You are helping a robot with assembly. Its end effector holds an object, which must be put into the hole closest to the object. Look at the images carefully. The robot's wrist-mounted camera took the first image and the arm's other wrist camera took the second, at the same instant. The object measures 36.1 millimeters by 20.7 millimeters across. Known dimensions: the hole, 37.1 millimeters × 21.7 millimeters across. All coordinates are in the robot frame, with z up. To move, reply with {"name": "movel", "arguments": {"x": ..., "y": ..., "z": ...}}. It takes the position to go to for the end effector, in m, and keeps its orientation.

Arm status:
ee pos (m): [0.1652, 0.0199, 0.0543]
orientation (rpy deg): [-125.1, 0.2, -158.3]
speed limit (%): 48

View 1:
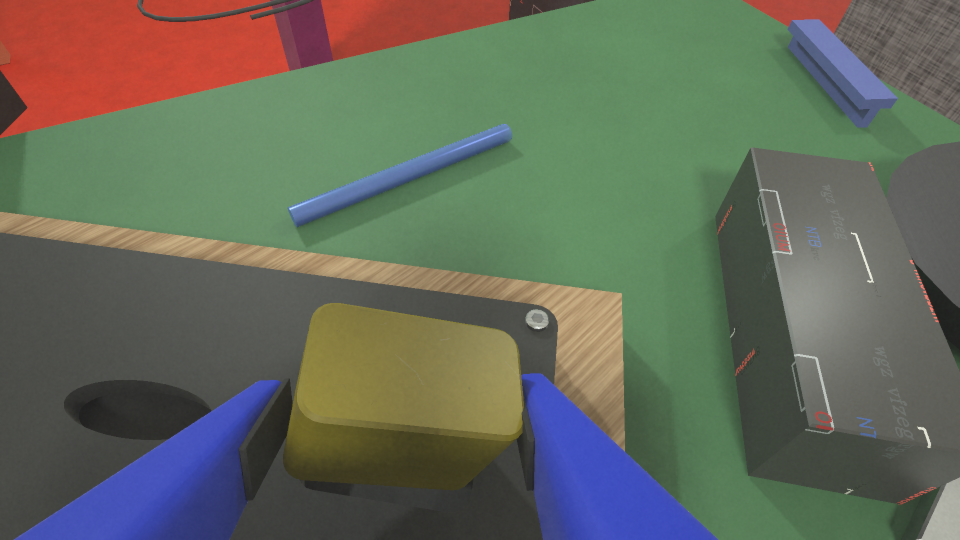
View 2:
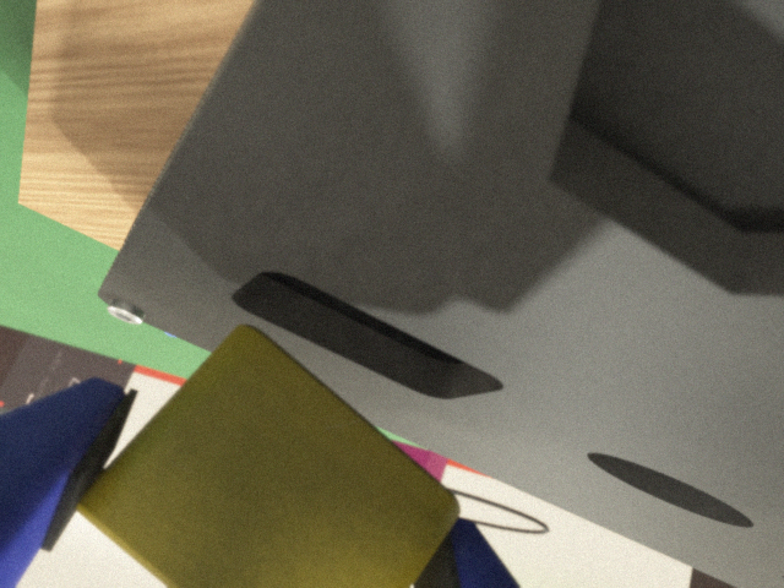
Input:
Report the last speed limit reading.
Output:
48%
